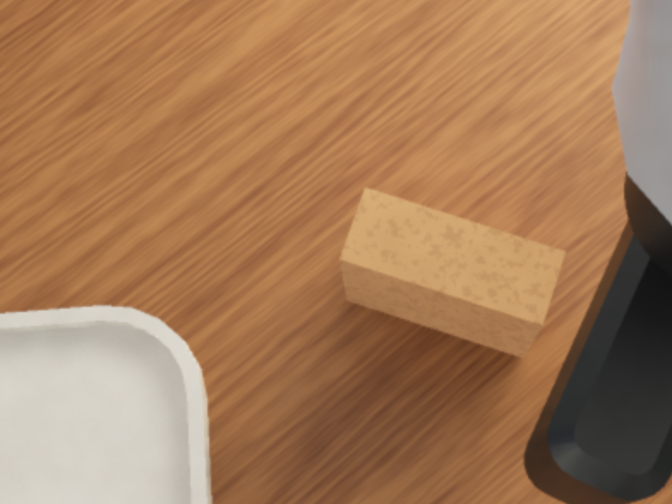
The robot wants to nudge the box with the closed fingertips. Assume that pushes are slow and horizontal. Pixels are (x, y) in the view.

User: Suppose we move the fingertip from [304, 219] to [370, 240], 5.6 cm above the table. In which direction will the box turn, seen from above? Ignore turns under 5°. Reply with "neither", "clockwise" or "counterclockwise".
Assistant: neither
